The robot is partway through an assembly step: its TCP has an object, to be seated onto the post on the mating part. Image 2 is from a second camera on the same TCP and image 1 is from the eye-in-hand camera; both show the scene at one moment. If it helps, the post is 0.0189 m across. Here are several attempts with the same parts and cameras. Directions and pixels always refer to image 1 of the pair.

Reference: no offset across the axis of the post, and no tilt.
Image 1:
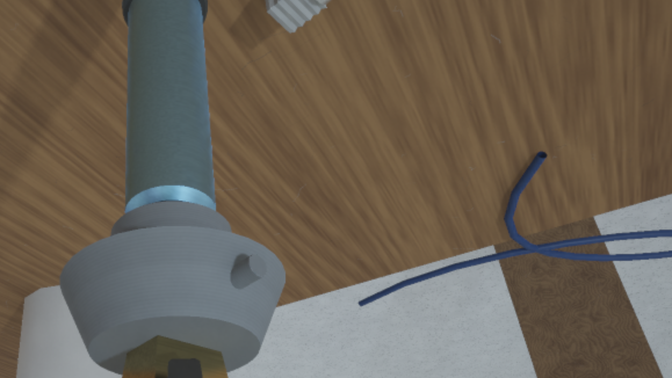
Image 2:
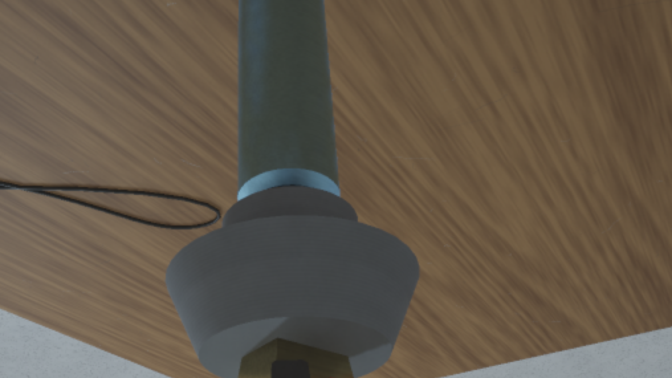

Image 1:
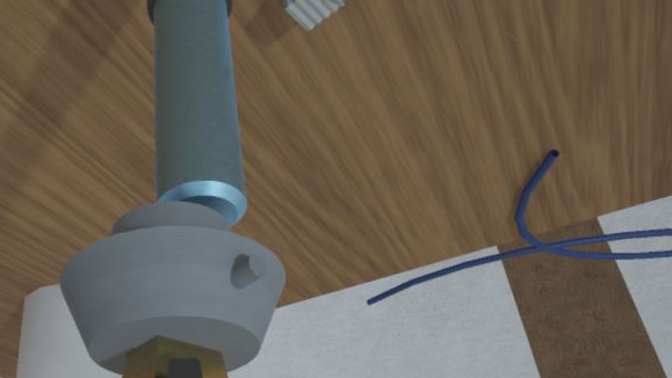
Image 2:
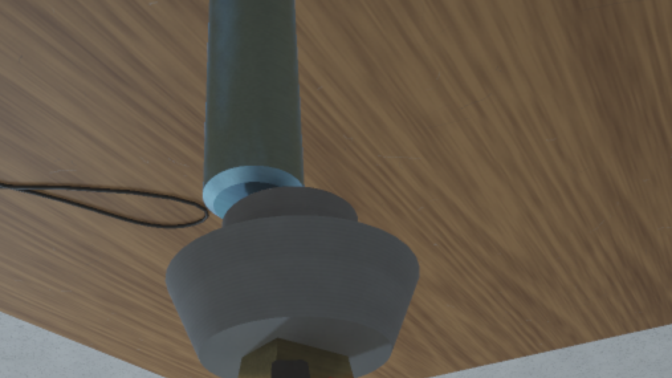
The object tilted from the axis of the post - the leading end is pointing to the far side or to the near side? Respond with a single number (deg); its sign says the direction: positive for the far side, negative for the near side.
0
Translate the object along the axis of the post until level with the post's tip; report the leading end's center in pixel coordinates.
[170, 217]

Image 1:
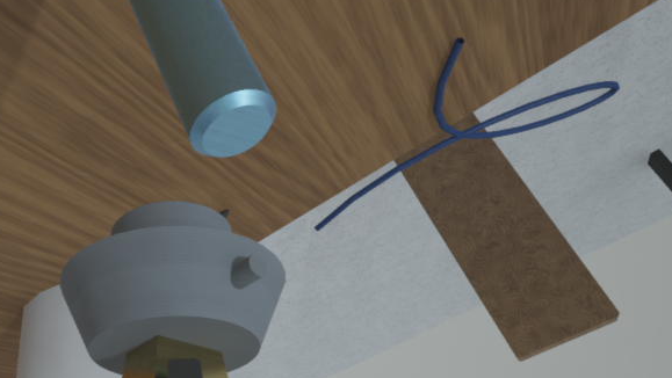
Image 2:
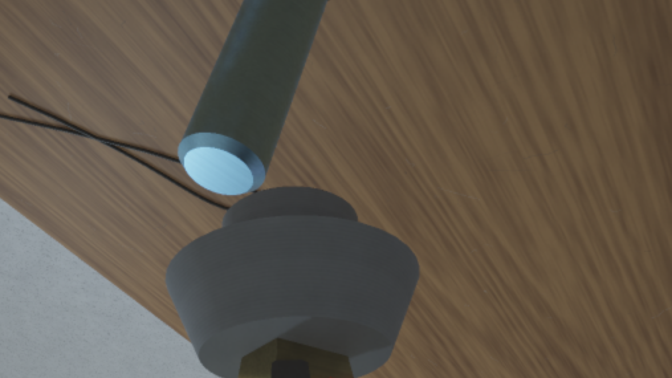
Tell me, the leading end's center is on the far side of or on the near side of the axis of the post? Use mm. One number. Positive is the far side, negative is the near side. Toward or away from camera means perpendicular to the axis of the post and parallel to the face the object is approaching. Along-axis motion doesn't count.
3
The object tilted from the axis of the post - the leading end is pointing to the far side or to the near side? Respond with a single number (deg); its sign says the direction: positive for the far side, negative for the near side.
6
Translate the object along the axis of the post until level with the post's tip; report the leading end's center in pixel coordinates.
[150, 181]

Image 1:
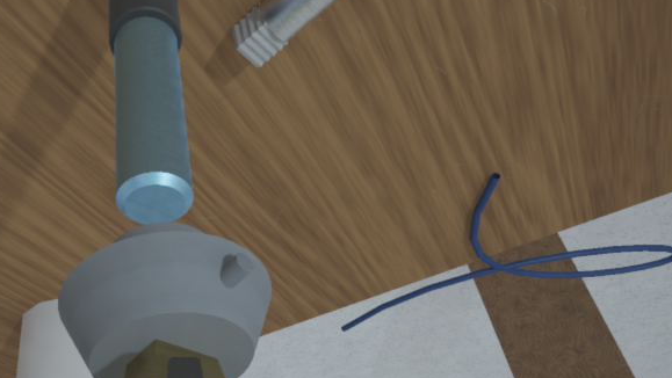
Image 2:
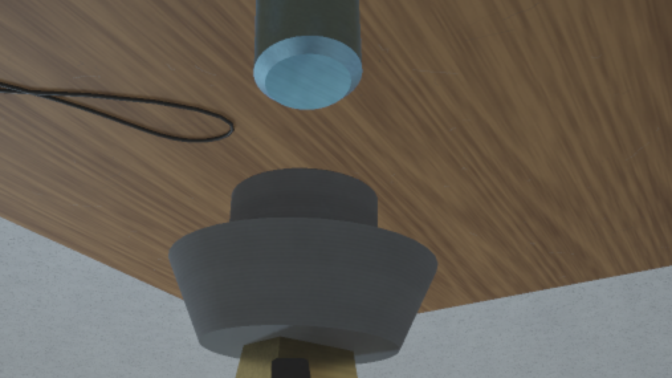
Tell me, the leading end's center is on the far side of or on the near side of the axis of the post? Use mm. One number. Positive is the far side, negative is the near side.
-5
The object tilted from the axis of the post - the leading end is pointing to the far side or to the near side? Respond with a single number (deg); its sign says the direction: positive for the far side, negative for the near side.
5
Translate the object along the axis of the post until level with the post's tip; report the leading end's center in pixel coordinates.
[156, 191]

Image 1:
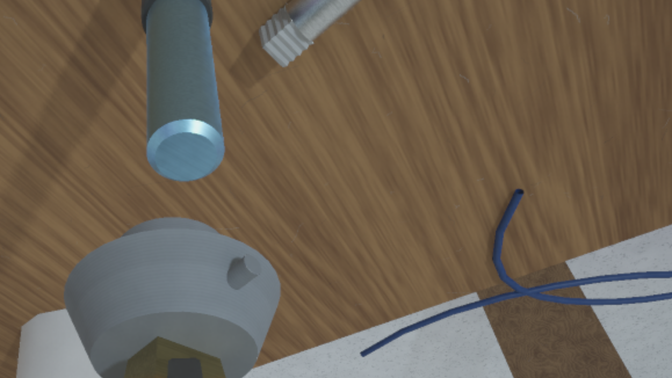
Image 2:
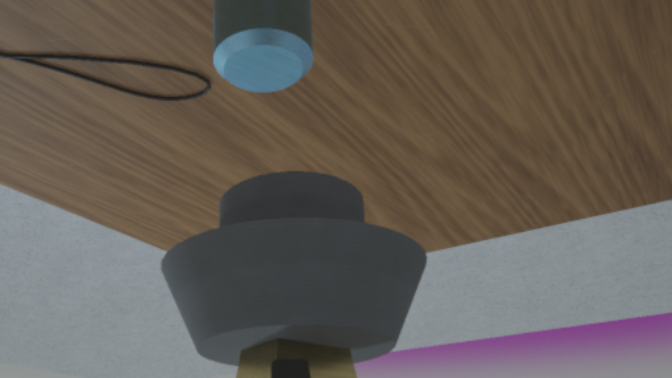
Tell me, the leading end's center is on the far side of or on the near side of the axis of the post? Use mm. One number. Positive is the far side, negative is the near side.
3
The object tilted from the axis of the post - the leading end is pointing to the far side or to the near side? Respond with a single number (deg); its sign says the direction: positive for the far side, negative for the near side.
-1
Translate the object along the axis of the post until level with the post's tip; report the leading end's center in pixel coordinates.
[167, 166]

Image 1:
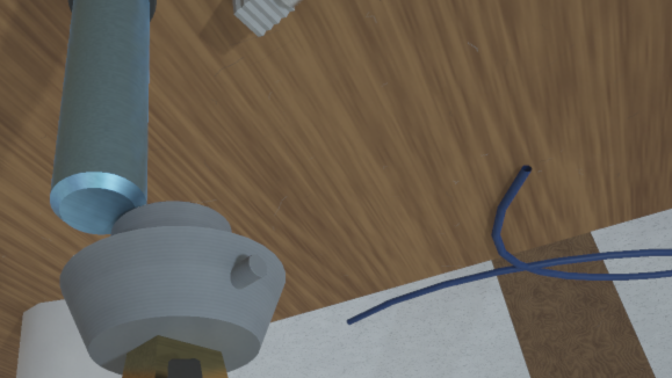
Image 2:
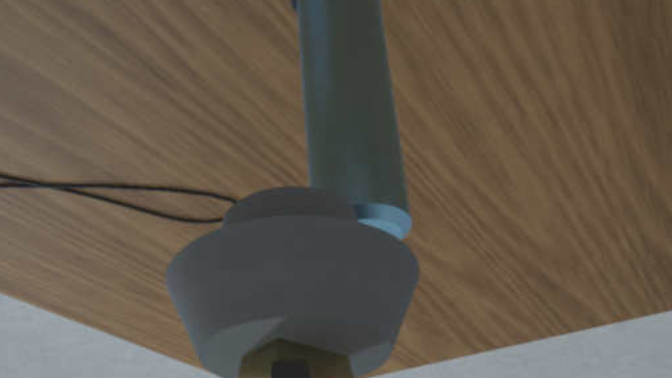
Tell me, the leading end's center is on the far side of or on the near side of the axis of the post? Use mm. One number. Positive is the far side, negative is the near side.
6
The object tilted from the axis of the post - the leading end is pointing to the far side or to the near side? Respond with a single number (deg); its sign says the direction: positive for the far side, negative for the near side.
-2
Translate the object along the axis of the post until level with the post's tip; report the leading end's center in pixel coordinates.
[171, 233]
